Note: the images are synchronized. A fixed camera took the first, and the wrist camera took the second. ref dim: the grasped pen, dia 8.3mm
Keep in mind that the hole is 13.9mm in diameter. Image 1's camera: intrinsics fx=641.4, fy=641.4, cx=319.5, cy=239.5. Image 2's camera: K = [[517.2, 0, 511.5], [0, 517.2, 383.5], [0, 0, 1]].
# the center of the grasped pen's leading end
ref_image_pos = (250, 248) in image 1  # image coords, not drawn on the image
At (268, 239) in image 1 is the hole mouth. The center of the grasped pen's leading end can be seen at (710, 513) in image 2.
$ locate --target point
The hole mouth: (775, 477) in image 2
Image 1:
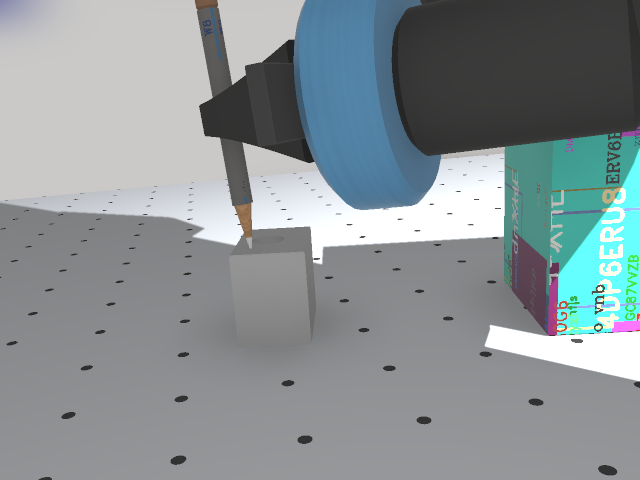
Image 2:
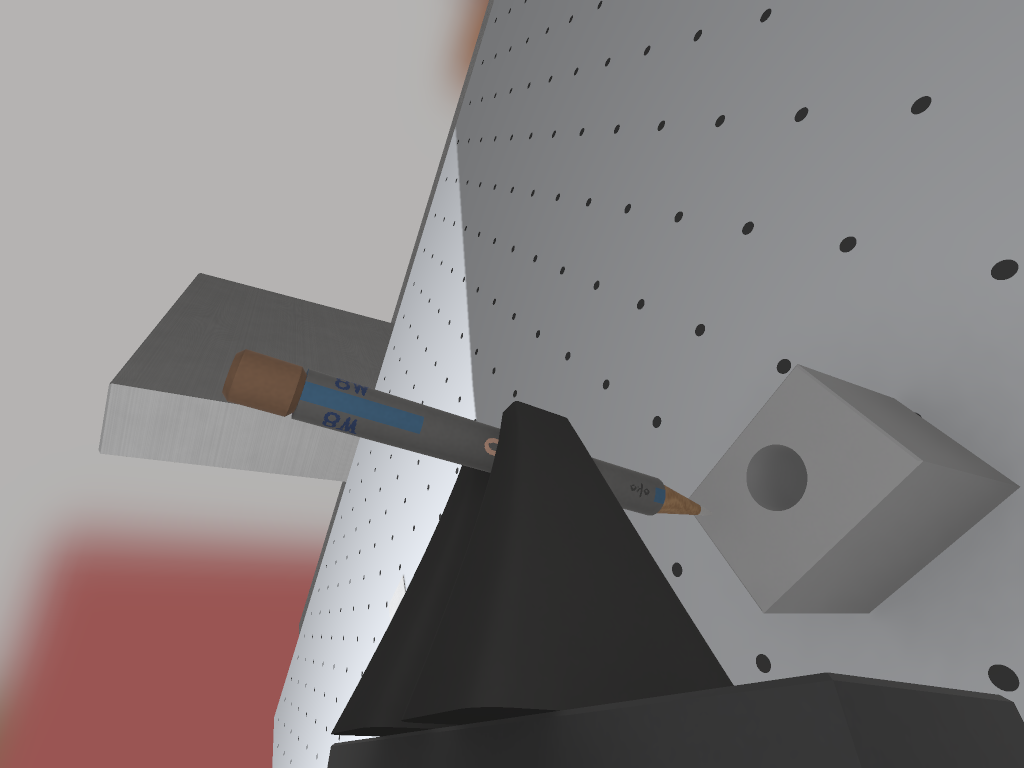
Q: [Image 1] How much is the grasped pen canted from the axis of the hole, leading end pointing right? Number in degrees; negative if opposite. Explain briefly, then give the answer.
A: Leading end at (250, 248)
50 mm back along its center line: (228, 123)
If it were straight, that would be at (238, 122)
The difference has a component of 10.6 px left
At about 2.62 px/mm, that's 10.6 / 2.62 = 4.0 mm
Its rear end leans asin(4.0 / 50) = 5° that way, so its leading end points right
=> 5

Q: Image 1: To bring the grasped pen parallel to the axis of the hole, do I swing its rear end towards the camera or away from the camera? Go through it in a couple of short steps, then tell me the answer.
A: If it were straight, the grasped pen would be seen about 75° from end-on
It's seen about 80° from end-on
Its rear end leans 80 - 75 = 5° away from the camera, so its leading end points towards the camera
=> Towards

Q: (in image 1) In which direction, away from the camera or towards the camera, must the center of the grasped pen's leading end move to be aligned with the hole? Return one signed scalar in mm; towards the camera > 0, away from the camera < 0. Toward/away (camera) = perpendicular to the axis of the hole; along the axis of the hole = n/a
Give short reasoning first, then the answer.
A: Image 1: leading end at (250, 248), hole at (268, 239)
Image 2: leading end at (710, 513), hole at (775, 477)
Let g be the gap along the axis, d the offset away from image 1's camera, and s the offset to the right in image 1
s ≈ -7.5 mm
In image 1 it looks -2.9 mm out along the axis: 0.97 g + 0.25 d = -2.9
In image 2 it looks 11.0 mm across the axis (down is positive): -0.9 d + 0.44 s = 11.0
Solving: g = 1.1 mm, d = -15.9 mm
=> -15.9
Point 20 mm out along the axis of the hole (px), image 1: (264, 193)
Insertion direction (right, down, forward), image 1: [0.07, 0.96, 0.25]
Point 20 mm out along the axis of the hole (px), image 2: (708, 464)
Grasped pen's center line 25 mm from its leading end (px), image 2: (627, 489)
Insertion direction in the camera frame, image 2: [0.87, 0.20, 0.45]
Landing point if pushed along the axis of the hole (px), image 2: (714, 514)
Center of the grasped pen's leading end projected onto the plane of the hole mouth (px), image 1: (251, 251)
